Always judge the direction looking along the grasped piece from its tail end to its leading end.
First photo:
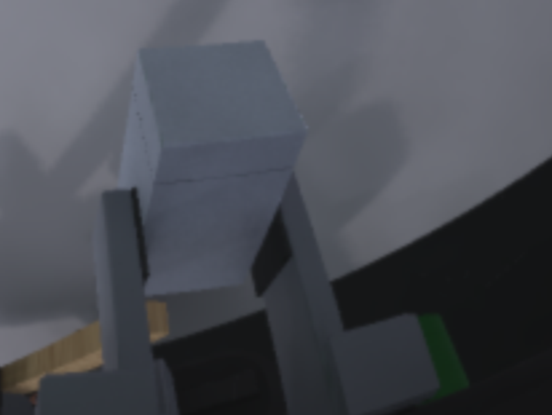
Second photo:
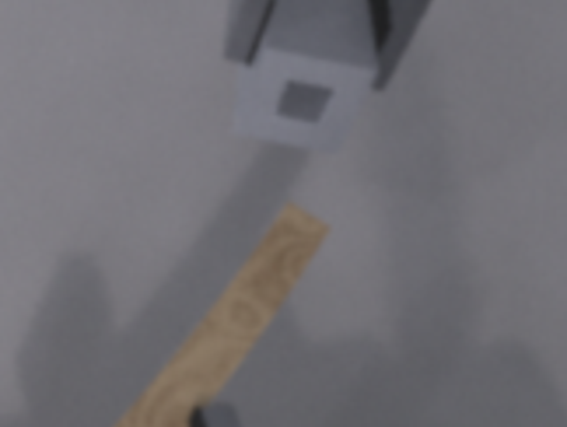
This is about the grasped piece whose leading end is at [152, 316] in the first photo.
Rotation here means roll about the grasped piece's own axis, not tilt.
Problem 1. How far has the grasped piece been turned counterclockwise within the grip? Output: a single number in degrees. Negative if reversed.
10
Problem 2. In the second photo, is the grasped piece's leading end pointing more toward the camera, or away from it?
Away
